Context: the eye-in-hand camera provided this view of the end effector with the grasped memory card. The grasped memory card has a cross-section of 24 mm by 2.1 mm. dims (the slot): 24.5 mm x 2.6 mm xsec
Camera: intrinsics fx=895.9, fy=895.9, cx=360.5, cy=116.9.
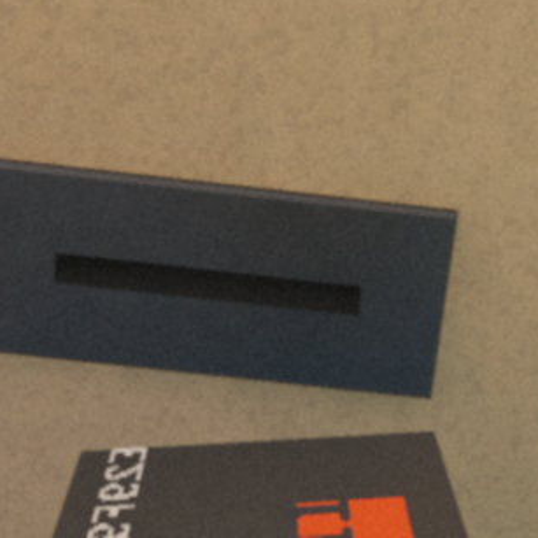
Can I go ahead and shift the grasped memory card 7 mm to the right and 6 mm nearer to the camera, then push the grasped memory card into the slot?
No. That move goes the wrong way. Swing the grasped memory card's tail end 6° to the left, pivoting on its leading end. Twist it 7° clockwise, as seen from its tail end. Shift the grasped memory card 7 mm to the left and 6 mm nearer to the camera. Then guide it straight in.

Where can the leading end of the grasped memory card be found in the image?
(261, 452)

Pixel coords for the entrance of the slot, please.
(208, 284)

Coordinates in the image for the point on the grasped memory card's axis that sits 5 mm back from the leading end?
(260, 499)

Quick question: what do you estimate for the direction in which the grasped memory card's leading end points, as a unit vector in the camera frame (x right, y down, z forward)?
[-0.10, -0.23, 0.97]

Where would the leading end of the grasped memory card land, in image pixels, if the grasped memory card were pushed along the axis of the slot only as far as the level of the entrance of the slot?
(276, 370)

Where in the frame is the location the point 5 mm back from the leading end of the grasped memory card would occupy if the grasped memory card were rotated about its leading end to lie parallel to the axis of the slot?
(252, 498)
